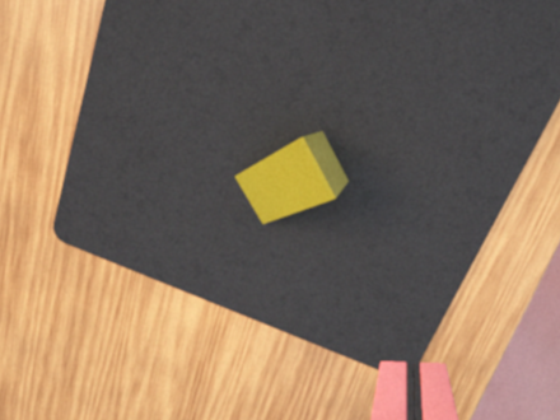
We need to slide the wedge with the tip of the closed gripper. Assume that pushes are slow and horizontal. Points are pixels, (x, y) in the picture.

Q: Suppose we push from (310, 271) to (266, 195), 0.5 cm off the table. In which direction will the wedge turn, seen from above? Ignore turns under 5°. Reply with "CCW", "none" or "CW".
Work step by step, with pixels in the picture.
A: In the picture, it goes mostly up.
The center of mass is at (298, 176). Projected to the push's height, it's at (303, 173).
The push's line passes left of the center of mass.
Pushing up, left of the center of mass, turns it clockwise.
Answer: CW
